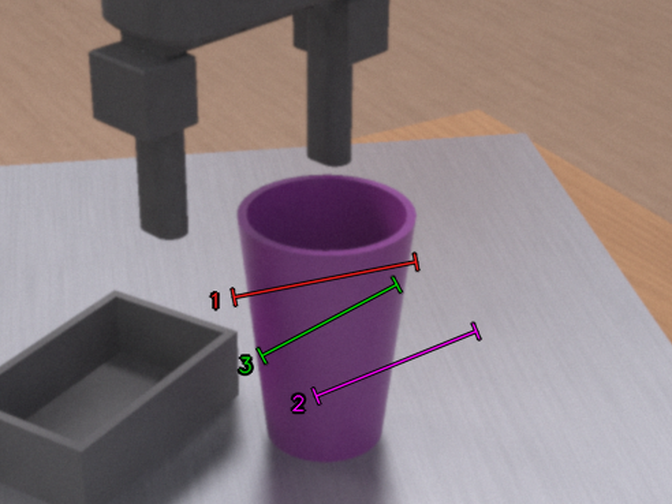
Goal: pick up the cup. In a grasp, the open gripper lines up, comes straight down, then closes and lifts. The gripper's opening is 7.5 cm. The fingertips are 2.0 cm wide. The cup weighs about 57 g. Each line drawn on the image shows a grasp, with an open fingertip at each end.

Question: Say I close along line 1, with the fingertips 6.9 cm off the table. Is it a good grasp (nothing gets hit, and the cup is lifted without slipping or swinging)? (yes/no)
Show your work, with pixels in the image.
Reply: Open fingertips: [234, 297] and [416, 261]
Way in: clear.
The fingers overlap it by 2.8 cm from their tips.
Width at the pads: 6.6 cm
Once gripped, the pads press on it head-on.
Weight: about 57 g
Center of mass: [325, 328], 0.1 cm horizontally from the middle of where it's gripped
The pads can hold that.
Answer: yes
